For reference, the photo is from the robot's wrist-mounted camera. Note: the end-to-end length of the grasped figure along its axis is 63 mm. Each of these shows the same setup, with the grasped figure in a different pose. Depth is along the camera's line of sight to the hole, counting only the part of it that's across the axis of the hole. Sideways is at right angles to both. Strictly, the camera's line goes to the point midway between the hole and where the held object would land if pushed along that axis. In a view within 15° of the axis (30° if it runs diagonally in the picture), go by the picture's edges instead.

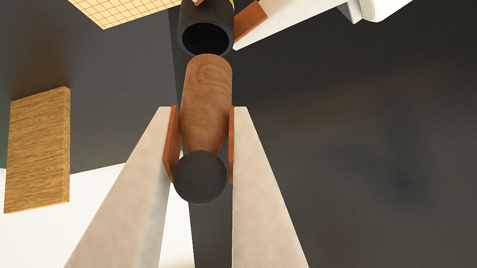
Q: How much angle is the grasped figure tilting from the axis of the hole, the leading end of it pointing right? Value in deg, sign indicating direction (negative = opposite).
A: 1.8

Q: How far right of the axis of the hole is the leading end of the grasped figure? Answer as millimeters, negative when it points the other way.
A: 2.4

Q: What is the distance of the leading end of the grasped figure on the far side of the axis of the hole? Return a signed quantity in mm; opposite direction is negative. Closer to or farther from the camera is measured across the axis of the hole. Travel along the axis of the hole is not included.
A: 1.0

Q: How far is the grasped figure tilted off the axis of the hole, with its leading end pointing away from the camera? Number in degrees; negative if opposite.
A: 9.9
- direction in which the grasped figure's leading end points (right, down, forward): [0.00, -0.81, 0.59]

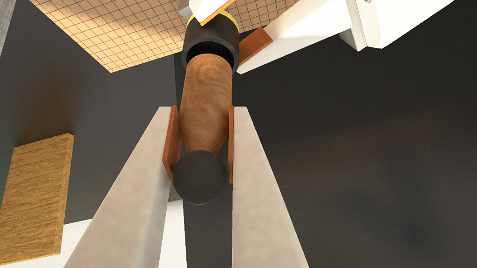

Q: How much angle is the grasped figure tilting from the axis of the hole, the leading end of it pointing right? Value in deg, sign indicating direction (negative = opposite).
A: 0.0

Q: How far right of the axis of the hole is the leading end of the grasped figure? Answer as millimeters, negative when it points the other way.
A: 0.0

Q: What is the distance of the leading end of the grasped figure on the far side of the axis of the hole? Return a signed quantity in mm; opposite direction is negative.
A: 0.0

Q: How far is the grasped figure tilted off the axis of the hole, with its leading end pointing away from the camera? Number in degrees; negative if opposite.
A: 0.0
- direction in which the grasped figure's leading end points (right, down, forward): [0.00, -0.81, 0.59]

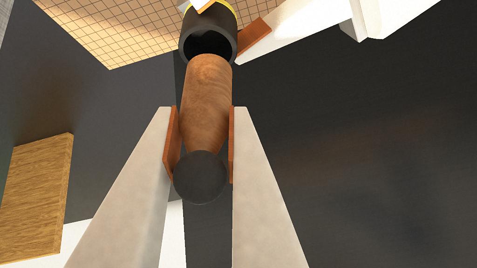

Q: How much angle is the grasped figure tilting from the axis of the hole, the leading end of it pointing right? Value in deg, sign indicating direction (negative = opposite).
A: 0.0

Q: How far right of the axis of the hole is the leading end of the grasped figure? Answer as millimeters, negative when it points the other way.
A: 1.6

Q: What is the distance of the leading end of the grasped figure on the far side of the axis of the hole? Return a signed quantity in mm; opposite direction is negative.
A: 4.5

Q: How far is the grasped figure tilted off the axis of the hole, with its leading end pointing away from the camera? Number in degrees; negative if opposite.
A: 0.0
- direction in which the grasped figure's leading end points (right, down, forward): [0.00, -0.81, 0.59]

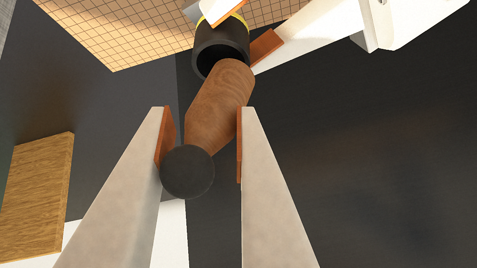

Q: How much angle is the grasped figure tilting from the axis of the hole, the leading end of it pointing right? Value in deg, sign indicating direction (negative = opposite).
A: 16.6

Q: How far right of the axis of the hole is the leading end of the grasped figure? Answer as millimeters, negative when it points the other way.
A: 6.0

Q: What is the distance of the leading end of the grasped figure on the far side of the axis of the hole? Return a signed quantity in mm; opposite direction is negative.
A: 2.8

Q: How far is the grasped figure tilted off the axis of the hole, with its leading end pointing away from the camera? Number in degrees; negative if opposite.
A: 4.2
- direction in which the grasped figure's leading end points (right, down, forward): [0.28, -0.72, 0.63]

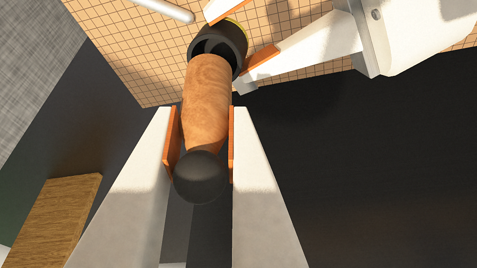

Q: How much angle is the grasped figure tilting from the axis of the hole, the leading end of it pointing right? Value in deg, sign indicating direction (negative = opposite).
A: -14.8

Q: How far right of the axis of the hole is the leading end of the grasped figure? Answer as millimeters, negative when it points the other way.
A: 0.3

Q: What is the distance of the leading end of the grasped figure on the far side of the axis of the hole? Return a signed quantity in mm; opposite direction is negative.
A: 0.6

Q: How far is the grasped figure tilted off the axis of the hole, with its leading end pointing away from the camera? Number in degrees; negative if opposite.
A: -7.5
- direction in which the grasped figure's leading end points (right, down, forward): [0.00, -0.81, 0.59]
